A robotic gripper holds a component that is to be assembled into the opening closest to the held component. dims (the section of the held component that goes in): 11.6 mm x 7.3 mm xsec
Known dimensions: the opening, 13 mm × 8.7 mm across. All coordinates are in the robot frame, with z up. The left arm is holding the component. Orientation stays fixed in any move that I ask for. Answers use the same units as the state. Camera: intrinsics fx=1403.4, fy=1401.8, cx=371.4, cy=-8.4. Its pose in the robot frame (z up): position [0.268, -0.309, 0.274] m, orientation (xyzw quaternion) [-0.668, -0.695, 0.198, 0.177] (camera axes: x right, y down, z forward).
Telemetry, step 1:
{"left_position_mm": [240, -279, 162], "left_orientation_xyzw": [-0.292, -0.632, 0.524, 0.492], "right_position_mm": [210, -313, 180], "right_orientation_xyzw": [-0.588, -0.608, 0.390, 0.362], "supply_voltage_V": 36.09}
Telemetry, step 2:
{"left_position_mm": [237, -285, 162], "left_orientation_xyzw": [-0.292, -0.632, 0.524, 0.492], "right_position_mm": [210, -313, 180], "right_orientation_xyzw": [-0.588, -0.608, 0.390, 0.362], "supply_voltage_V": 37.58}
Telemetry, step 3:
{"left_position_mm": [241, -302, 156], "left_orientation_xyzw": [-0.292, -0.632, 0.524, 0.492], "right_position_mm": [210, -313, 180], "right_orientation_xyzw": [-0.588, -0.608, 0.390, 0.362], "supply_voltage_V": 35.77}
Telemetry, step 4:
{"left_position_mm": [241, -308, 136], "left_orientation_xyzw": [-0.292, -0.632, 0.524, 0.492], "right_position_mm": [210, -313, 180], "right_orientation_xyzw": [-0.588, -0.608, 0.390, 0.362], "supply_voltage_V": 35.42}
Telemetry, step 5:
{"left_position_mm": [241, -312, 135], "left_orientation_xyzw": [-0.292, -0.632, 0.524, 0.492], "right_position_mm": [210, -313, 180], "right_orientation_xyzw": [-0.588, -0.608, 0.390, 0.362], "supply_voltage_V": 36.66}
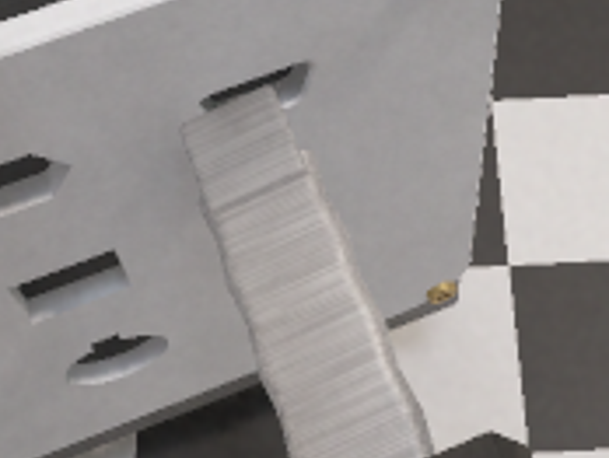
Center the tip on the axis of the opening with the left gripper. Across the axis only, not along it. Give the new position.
[240, -309, 136]
